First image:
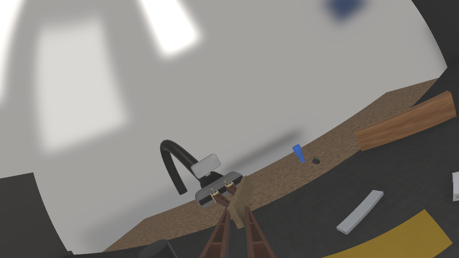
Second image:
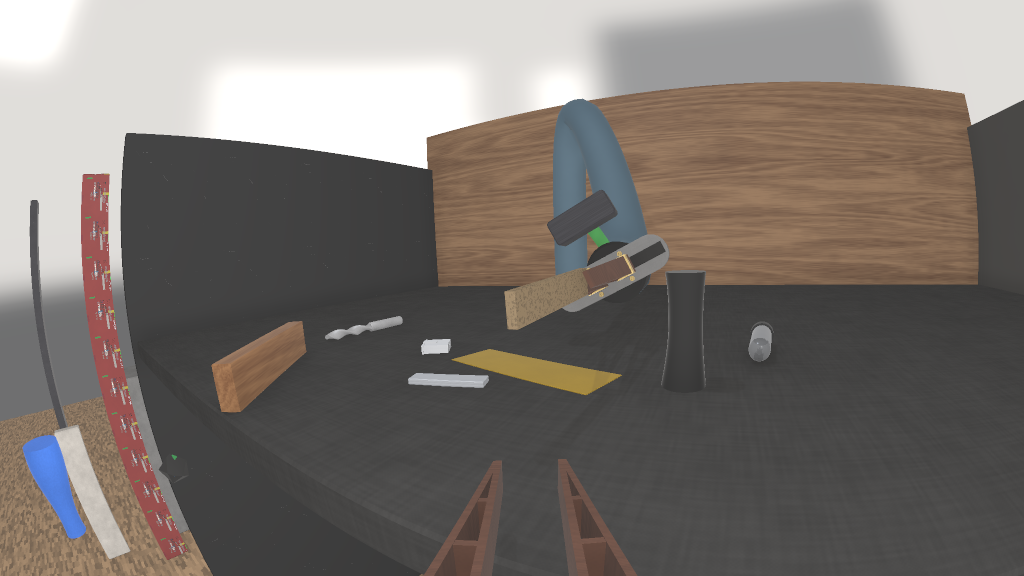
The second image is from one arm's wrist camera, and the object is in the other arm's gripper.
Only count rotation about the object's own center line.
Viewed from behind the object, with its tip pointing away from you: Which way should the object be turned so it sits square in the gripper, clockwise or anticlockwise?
Clockwise

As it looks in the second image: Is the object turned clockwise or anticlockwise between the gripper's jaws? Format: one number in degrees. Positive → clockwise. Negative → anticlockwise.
26
